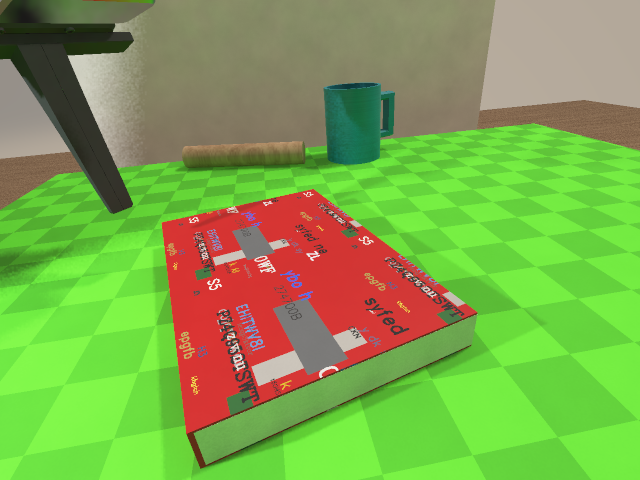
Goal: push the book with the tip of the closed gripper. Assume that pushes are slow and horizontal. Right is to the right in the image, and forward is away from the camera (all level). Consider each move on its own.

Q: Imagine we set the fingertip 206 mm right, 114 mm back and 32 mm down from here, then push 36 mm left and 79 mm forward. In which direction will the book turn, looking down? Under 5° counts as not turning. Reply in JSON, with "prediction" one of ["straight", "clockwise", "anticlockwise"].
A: {"prediction": "anticlockwise"}

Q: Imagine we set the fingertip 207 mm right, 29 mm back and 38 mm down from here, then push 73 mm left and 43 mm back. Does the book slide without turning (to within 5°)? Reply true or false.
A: false

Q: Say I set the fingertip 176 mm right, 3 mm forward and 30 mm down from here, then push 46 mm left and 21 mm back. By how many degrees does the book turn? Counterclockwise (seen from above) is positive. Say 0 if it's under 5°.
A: 0

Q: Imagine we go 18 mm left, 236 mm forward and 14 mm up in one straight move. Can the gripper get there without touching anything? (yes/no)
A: yes

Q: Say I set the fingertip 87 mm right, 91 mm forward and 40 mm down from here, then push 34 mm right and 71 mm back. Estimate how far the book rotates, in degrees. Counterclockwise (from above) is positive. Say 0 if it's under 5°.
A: -13

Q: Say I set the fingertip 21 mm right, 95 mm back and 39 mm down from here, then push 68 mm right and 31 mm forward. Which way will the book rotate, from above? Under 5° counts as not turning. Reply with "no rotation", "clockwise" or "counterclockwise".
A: counterclockwise

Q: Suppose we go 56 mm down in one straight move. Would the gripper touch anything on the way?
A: Yes.

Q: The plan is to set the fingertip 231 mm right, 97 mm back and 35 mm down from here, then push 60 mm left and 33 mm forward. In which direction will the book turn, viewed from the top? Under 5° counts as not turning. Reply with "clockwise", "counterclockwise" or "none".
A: clockwise

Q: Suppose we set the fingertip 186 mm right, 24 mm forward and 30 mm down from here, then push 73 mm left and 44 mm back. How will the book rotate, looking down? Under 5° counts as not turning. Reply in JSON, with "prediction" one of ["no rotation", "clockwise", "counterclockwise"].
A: {"prediction": "no rotation"}

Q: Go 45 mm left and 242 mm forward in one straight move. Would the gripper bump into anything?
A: No.

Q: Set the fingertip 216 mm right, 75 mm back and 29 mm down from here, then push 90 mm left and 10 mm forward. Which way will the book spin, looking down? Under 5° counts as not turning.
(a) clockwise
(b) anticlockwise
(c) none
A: a

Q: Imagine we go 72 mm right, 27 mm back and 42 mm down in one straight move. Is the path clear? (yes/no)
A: no
